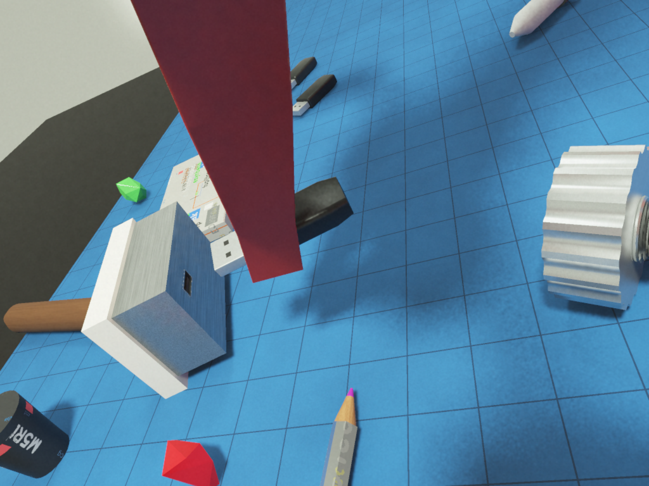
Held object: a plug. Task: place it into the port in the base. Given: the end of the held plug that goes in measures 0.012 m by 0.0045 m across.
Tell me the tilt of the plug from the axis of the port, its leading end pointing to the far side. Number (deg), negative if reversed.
0
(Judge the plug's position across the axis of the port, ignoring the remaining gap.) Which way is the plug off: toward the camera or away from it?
Toward the camera, 39.7 mm.
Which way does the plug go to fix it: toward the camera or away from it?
Away from the camera, 39.7 mm.
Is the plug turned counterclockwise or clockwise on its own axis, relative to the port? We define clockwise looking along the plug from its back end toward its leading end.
counterclockwise
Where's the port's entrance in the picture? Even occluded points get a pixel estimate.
(187, 282)
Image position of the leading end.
(215, 260)
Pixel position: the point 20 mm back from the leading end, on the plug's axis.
(269, 232)
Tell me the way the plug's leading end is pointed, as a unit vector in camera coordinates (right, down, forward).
[-0.89, 0.44, 0.10]
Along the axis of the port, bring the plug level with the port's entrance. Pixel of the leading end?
(140, 298)
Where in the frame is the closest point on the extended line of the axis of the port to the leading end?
(248, 252)
